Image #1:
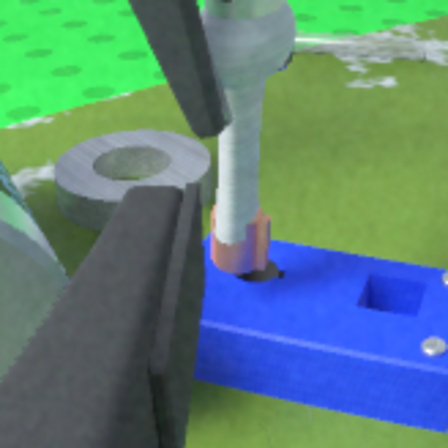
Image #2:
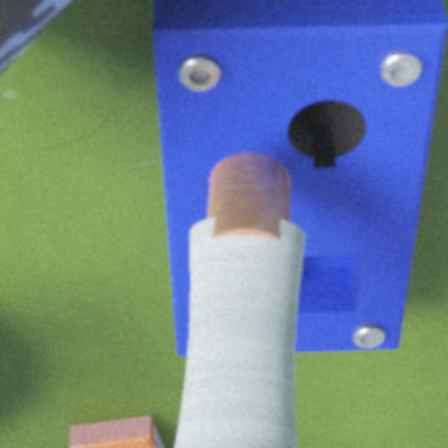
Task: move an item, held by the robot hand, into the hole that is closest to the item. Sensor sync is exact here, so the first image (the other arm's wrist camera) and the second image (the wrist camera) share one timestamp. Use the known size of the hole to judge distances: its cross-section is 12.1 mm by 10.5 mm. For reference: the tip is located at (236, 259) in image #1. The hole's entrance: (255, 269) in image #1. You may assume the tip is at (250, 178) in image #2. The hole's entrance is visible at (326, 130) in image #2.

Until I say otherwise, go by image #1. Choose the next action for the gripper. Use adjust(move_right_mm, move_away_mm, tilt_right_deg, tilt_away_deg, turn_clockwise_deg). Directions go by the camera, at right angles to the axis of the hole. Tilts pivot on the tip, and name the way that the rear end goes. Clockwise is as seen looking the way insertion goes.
adjust(4.1, 9.5, -3, 6, 0)

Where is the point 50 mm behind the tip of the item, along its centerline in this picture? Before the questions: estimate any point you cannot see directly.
(243, 36)

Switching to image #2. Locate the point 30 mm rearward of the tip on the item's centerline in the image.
(239, 385)

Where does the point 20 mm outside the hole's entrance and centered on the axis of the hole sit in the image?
(341, 242)

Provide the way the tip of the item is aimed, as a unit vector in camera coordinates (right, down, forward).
[0.04, -0.77, 0.64]

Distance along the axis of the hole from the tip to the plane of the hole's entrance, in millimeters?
8.9 mm

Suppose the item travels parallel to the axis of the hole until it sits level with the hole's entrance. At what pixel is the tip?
(248, 130)

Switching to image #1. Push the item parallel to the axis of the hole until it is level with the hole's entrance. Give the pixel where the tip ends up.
(237, 294)

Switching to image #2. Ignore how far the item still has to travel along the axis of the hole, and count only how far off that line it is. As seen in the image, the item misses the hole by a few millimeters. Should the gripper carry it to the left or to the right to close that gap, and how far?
To the right, 10.3 mm

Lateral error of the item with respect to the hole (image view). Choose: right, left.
Left
